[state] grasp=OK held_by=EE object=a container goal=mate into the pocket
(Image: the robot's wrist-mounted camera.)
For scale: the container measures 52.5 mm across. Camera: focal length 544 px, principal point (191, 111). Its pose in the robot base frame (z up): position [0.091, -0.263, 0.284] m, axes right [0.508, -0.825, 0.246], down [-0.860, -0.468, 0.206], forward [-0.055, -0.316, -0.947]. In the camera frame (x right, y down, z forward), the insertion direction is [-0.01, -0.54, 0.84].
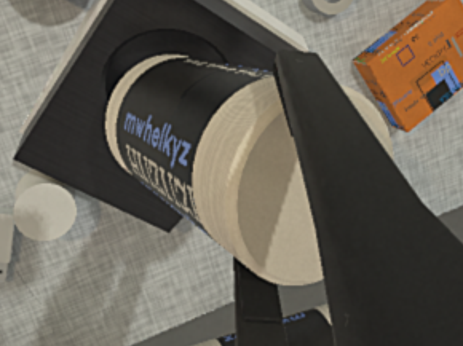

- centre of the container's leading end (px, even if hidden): (166, 118)
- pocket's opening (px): (167, 90)
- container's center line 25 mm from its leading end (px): (193, 131)
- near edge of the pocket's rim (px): (170, 33)
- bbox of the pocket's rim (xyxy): [105, 33, 230, 141]
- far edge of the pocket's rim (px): (165, 141)
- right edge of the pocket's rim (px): (230, 93)
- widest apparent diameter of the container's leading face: 119 px
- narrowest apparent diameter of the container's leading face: 107 px
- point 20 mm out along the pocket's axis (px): (166, 115)
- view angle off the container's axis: 26°
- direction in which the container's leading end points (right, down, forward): [-0.44, -0.17, 0.88]
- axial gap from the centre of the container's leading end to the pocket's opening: 22.5 mm
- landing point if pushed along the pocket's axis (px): (167, 90)
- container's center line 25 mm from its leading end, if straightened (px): (165, 156)

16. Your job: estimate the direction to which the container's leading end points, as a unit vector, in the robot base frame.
[-0.13, 0.16, -0.98]

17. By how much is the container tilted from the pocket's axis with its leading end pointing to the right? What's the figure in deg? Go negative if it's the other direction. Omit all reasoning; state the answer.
-24

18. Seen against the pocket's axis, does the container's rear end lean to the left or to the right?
right

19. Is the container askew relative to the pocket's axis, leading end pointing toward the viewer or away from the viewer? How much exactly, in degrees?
23° away

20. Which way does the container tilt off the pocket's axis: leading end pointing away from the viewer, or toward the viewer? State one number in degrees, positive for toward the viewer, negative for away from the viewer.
-23

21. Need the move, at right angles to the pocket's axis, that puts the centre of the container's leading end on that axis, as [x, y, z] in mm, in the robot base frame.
[0.0, 0.1, 0.0]

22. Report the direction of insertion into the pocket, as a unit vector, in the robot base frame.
[0.41, 0.00, -0.91]
